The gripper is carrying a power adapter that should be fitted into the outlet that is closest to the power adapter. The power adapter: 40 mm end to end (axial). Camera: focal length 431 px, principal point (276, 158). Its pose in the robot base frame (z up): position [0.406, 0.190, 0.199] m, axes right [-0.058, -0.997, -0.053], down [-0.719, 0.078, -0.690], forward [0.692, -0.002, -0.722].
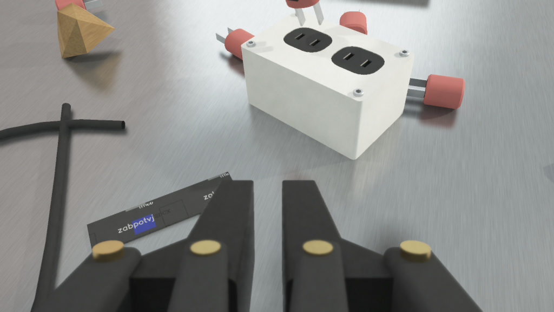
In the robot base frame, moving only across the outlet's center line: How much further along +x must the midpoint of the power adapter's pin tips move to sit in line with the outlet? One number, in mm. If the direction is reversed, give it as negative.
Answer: 1.4
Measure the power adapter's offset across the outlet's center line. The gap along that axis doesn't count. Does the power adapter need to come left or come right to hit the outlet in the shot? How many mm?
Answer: Left, 3.0 mm
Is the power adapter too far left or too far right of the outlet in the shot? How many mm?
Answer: Right, 3.0 mm
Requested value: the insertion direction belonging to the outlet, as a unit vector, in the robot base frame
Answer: [0.00, 0.00, -1.00]
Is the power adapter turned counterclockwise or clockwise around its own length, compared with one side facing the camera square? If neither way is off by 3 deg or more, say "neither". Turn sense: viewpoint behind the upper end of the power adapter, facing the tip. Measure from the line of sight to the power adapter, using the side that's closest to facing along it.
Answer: clockwise
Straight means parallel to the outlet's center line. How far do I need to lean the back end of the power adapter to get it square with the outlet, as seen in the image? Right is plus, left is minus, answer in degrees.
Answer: 16°
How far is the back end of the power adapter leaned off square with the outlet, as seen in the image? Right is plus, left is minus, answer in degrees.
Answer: -16°
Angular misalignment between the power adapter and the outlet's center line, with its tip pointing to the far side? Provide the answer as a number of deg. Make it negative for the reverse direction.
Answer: 4
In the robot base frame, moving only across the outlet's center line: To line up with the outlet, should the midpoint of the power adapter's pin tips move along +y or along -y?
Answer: +y
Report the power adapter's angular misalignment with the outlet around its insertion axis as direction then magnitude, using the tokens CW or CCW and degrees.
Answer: CCW 19
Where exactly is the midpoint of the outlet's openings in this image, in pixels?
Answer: (307, 39)
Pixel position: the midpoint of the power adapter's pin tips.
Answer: (312, 22)
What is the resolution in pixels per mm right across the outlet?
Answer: 1.5
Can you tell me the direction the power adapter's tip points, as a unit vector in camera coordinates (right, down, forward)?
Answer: [0.33, 0.61, 0.72]
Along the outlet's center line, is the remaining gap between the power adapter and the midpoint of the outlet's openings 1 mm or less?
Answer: no
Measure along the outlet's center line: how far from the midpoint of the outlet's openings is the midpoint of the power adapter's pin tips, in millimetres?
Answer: 12.4 mm
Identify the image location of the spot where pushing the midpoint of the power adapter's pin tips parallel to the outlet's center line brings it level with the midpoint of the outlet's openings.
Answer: (312, 40)
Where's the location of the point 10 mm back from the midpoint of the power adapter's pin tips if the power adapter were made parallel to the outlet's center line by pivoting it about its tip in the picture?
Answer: (312, 8)
